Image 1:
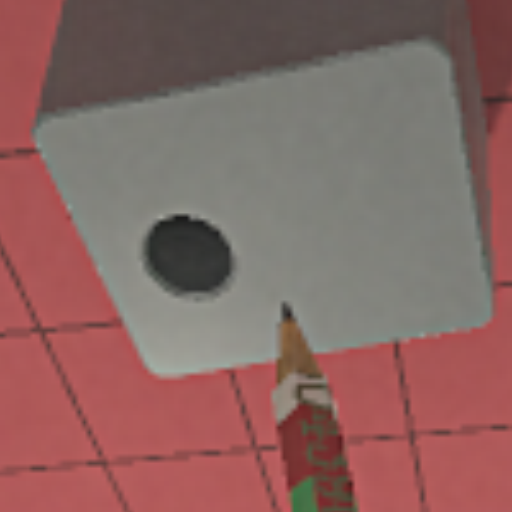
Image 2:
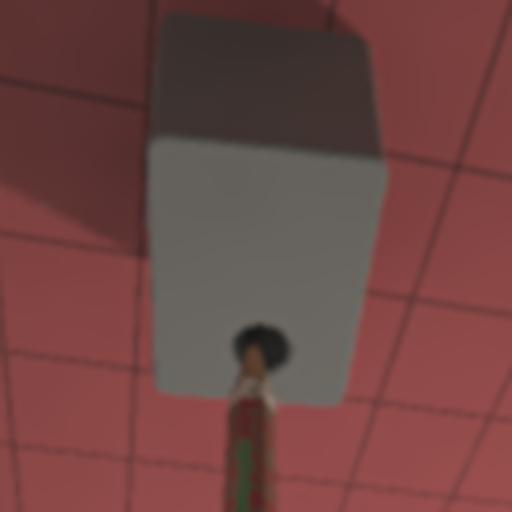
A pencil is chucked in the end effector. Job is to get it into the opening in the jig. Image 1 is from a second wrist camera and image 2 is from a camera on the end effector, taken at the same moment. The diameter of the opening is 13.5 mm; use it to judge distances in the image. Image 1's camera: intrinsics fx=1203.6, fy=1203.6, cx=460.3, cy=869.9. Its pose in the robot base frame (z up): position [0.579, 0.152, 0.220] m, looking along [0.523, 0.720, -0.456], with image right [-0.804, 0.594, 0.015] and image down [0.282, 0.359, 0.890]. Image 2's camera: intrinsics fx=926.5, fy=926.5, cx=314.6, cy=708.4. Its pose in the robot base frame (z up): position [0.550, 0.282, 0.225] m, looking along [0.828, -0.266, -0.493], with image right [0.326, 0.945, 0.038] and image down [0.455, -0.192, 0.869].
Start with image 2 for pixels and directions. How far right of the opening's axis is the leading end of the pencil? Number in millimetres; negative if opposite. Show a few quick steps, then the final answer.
Leading end at [253, 341], opening at [260, 350]
Gap along the axis ≈ 19.0 mm
Pushed straight in, it lands at [252, 281]
Its miss has a component of 6.7 px left
Scale that way ≈ 4.48 px/mm
Offset = 6.7 / 4.48 = 1.5 mm
Answer: -1.5
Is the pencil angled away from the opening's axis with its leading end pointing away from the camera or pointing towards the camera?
Away
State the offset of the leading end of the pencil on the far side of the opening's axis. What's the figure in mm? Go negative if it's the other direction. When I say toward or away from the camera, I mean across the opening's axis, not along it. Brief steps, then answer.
Image 2: leading end at [253, 341], opening at [260, 350]
Image 1: leading end at [285, 305], opening at [189, 258]
Let g be the gap along the axis, d the offset away from image 2's camera, and s the offset to the right in image 2
s ≈ -1.5 mm
In image 2 it looks -1.8 mm out along the axis: 0.63 g + 0.77 d = -1.8
In image 1 it looks 14.2 mm across the axis (right is positive): -0.84 d + 0.54 s = 14.2
Solving: g = 19.0 mm, d = -17.9 mm
Answer: -17.9
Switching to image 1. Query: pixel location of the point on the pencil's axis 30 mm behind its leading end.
[311, 441]
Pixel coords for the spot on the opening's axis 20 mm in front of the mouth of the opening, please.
[177, 346]
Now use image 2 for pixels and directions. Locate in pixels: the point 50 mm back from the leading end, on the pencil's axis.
[250, 489]
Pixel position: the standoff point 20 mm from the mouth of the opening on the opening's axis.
[261, 412]
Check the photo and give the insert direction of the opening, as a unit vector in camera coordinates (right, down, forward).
[-0.04, -0.87, 0.49]
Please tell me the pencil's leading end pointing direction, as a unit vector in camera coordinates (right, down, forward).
[-0.03, -0.76, 0.65]
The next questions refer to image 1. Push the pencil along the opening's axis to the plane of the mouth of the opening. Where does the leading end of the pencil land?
[291, 222]
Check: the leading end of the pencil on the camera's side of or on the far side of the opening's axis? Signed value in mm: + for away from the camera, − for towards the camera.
-10.1
